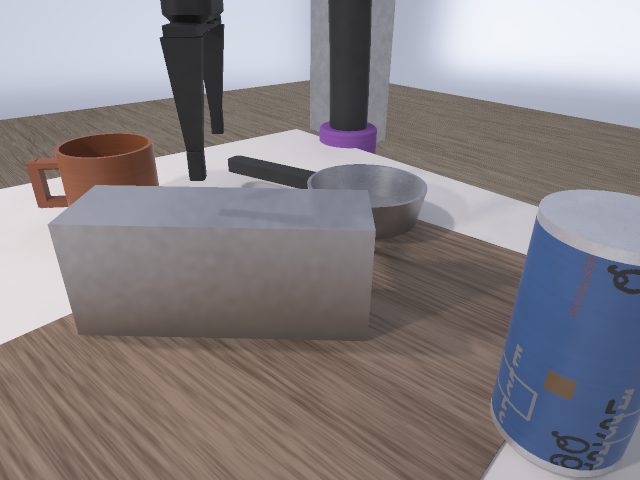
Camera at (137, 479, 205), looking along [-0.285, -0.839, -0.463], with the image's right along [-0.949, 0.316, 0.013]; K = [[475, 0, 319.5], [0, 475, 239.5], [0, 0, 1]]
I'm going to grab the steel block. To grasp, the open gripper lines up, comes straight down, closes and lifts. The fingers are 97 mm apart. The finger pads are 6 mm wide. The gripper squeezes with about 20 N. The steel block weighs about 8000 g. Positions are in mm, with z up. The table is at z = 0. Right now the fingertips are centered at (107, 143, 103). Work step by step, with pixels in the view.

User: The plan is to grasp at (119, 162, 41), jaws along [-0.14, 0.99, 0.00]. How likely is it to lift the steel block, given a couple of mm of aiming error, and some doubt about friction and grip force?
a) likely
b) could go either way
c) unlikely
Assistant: Open fingertips: (188, 219) and (222, 276)
Their height above the table: 41 mm
Way in: a finger hits the steel block at (227, 222).
Answer: c
